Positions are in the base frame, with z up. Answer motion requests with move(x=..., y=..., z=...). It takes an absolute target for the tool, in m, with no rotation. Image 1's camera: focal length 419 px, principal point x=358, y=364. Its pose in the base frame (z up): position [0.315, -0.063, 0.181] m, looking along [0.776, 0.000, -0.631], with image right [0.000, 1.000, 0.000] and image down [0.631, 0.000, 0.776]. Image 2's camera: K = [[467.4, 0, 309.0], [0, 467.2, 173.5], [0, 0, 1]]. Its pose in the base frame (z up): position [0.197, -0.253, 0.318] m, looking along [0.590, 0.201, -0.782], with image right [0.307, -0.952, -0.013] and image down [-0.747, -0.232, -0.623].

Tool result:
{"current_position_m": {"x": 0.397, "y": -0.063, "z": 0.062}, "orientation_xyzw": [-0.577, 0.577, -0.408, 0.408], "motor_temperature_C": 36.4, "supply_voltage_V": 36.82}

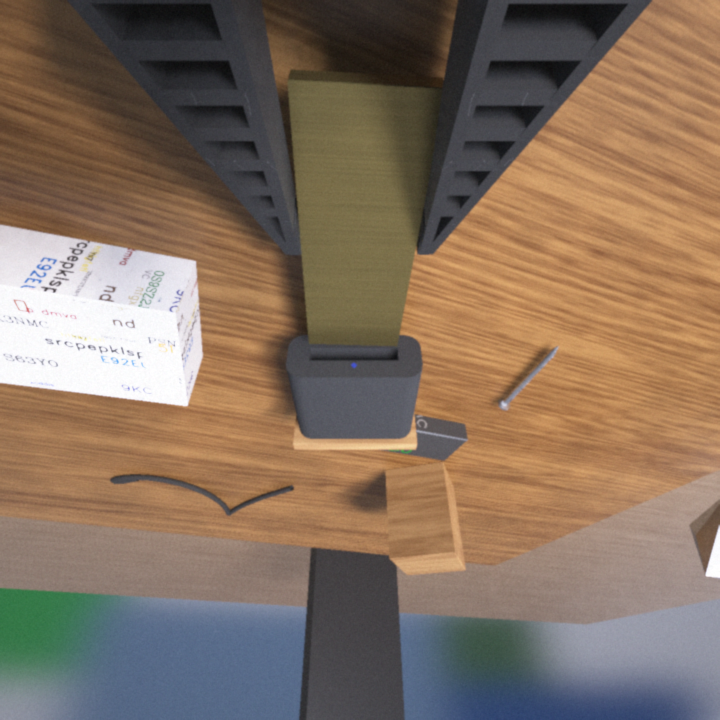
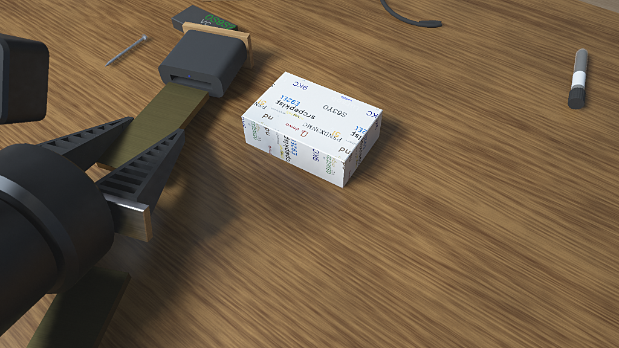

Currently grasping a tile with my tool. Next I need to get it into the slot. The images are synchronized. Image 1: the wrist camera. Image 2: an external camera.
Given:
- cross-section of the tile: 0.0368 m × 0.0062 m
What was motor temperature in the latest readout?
36.4 C
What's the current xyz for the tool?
{"x": 0.397, "y": -0.063, "z": 0.062}
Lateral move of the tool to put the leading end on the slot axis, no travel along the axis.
move(x=0.397, y=-0.063, z=0.065)
